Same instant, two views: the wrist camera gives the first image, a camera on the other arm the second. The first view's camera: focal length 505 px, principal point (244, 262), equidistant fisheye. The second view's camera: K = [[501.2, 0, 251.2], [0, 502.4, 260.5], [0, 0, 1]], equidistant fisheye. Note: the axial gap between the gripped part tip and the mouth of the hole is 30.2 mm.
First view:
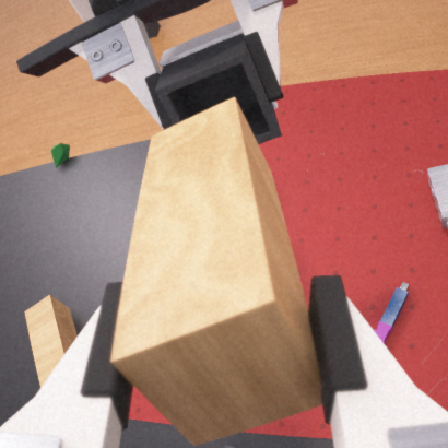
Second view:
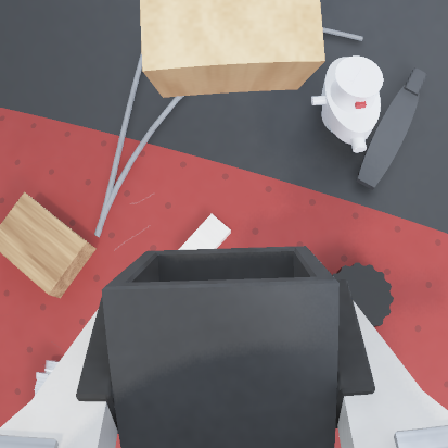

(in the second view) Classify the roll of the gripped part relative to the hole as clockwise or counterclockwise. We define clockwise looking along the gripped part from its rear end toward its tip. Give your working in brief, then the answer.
Across its tip, its midline runs from (154, 86) to (309, 77)
Matched to the hole, that would run from (154, 86) to (309, 76)
So it's rolled about 2° counterclockwise
So: counterclockwise
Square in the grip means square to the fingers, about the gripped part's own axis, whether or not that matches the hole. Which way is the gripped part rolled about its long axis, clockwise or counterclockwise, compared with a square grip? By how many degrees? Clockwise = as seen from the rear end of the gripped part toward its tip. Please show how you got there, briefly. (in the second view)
Across its tip, its midline runs from (154, 86) to (309, 77)
Square in the fingers, that would run from (163, 90) to (308, 71)
So it's rolled about 23° counterclockwise
So: counterclockwise, 23°
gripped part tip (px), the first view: (212, 153)
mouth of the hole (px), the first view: (220, 112)
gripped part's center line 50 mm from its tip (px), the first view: (219, 258)
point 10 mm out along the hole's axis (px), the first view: (220, 124)
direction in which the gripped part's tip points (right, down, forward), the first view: [-0.08, -0.60, 0.80]
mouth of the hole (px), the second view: (223, 262)
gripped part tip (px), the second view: (232, 80)
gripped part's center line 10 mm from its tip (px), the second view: (228, 23)
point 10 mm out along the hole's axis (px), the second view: (220, 202)
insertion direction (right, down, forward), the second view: [0.03, 0.98, 0.17]
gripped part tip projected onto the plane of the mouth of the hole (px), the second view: (237, 262)
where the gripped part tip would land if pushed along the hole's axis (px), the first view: (213, 115)
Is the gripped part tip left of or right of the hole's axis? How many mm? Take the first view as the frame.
left, 2.2 mm
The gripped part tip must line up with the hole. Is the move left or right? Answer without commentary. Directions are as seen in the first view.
right
